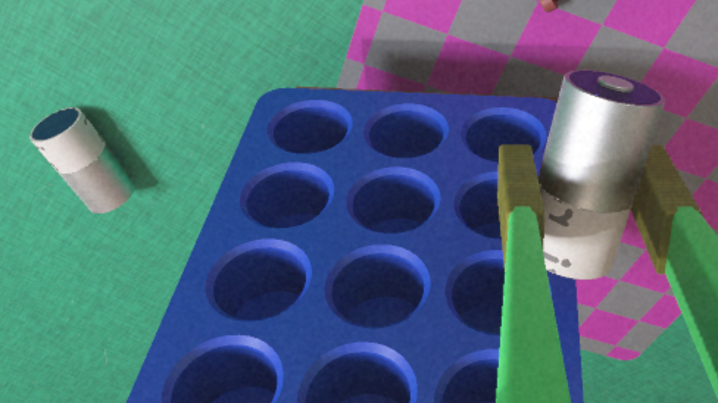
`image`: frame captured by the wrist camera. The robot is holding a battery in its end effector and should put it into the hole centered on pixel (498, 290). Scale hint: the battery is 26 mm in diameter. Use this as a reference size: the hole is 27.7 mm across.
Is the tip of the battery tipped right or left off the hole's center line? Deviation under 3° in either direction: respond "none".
left

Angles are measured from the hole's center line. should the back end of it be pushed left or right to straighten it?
left

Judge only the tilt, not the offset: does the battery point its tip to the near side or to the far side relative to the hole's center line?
near side

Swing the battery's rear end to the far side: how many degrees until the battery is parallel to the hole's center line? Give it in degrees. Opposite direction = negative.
-19.8

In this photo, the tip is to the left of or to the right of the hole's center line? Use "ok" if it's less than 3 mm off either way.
right

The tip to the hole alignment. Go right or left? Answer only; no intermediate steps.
left

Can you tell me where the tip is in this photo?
(566, 253)

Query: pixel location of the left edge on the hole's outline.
(452, 285)

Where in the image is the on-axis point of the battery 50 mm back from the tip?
(614, 86)

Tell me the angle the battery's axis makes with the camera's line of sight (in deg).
61.6°

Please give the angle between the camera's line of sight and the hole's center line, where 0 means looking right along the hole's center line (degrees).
37.7°

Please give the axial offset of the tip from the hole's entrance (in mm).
17 mm

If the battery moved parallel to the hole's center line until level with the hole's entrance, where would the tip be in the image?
(560, 291)
